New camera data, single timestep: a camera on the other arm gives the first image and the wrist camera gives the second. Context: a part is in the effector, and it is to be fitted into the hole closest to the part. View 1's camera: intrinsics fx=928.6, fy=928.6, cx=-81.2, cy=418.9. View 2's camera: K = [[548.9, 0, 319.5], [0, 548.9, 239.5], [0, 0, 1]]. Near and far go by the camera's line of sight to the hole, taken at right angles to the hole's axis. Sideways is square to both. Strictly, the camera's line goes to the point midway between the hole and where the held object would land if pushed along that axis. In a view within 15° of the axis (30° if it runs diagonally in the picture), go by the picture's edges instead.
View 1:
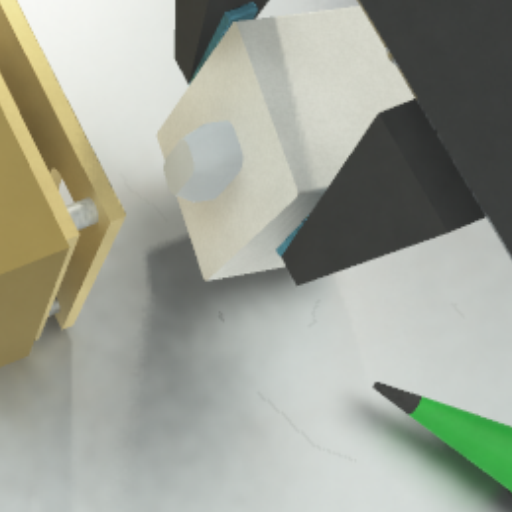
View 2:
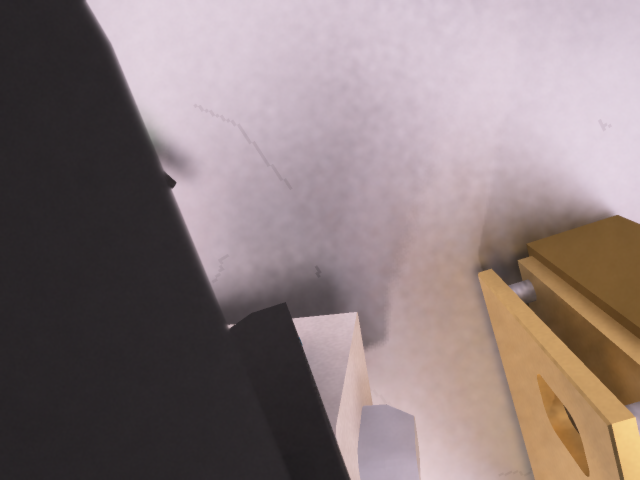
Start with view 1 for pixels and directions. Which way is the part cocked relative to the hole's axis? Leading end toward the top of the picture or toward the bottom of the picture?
Up
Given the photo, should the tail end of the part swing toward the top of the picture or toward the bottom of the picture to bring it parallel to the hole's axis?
Up
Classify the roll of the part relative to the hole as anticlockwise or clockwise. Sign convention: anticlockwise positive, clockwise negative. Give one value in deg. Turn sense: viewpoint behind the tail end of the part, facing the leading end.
0.7
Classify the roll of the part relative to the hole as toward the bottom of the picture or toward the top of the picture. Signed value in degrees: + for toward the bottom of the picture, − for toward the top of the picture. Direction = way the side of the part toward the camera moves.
0.7
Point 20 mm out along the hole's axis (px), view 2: (447, 455)
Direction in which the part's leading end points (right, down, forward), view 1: [-0.96, 0.19, -0.19]
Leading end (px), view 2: (417, 450)
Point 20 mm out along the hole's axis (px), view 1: (162, 167)
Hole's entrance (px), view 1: (75, 201)
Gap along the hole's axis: 2.5 cm
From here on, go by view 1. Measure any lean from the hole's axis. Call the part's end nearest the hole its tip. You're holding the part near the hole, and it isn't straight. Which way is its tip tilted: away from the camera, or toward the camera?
toward
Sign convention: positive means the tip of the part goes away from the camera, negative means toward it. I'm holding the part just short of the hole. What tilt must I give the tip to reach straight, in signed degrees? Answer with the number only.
4.5
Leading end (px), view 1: (178, 167)
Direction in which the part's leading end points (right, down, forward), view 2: [0.98, -0.12, -0.18]
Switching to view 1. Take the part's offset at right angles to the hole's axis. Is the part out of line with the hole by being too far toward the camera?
No
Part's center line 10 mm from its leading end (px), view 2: (362, 453)
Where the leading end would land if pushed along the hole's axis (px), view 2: (552, 411)
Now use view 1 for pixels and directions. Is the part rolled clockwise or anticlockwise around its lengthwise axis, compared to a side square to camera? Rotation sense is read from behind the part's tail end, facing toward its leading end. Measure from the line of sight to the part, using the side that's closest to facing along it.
Clockwise
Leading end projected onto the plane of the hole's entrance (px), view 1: (72, 208)
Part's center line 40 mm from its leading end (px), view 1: (343, 141)
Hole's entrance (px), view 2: (561, 422)
